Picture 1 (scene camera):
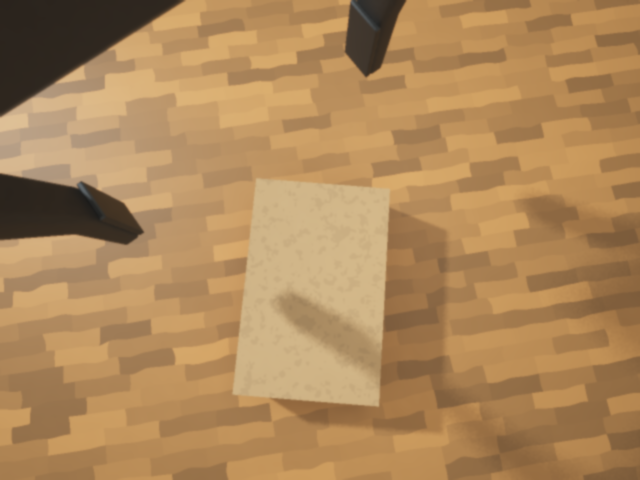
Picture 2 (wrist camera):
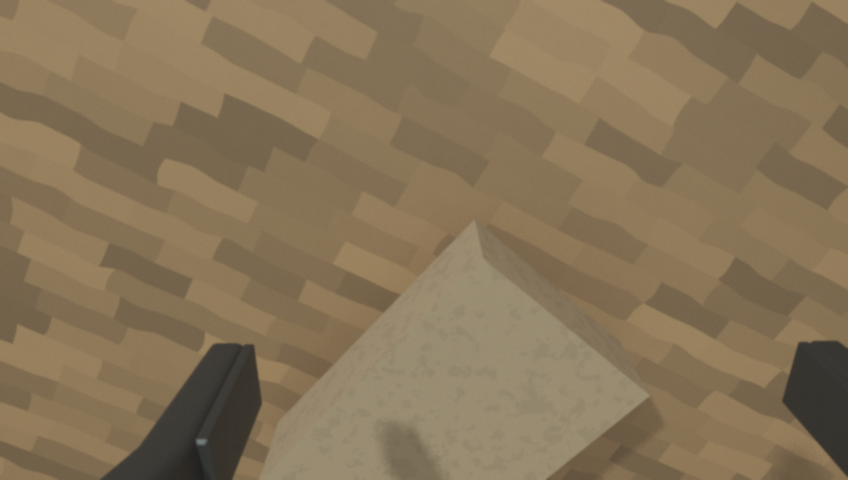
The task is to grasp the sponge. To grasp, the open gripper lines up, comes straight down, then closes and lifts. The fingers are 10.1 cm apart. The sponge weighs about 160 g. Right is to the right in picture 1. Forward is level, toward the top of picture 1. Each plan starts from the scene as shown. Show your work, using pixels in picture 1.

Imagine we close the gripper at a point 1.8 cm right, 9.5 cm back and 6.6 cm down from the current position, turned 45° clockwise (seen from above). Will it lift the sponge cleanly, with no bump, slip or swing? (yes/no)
Open fingertips: (204, 357) and (401, 385)
Their height above the table: 0.9 cm
Way in: clear.
The fingers overlap it by 2.0 cm from their tips.
Width at the pads: 6.6 cm
Once gripped, the pads press on it head-on.
Weight: about 160 g
Center of mass: (314, 288), 4.2 cm horizontally from the middle of where it's gripped
The pads can hold that.
Answer: yes

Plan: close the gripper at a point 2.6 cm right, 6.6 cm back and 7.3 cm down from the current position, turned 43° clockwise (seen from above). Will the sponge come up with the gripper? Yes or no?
Open fingertips: (223, 302) and (411, 323)
Their height above the table: 0.2 cm
Way in: clear.
The fingers overlap it by 2.6 cm from their tips.
Width at the pads: 6.5 cm
Once gripped, the pads press on it head-on.
Weight: about 160 g
Center of mass: (314, 288), 1.3 cm horizontally from the middle of where it's gripped
The pads can hold that.
Answer: Yes

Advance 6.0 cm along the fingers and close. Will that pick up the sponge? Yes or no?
Open fingertips: (189, 243) and (344, 132)
Their height above the table: 1.5 cm
Way in: clear.
The fingers overlap it by 1.4 cm from their tips.
They meet a corner or a slope.
That's too steep for friction to hold.
Answer: No

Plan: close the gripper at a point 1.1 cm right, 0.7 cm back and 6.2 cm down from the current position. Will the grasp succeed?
Open fingertips: (210, 256) and (363, 146)
Their height above the table: 1.3 cm
Way in: clear.
The fingers overlap it by 1.6 cm from their tips.
They meet a corner or a slope.
That's too steep for friction to hold.
Answer: No.

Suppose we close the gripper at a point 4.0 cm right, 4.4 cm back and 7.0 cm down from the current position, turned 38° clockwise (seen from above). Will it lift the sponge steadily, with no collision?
Open fingertips: (249, 269) and (437, 273)
Their height above the table: 0.5 cm
Way in: clear.
The fingers overlap it by 2.3 cm from their tips.
Width at the pads: 6.7 cm
Once gripped, the pads press on it head-on.
Weight: about 160 g
Center of mass: (314, 288), 1.0 cm horizontally from the middle of where it's gripped
The pads can hold that.
Answer: Yes.

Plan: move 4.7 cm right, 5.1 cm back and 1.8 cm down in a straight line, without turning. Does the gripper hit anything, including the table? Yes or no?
Path of the gripper's tip: (248, 138) to (370, 277)
Height above the table: 7.5 cm to 5.7 cm
Nothing is in the way.
Answer: No
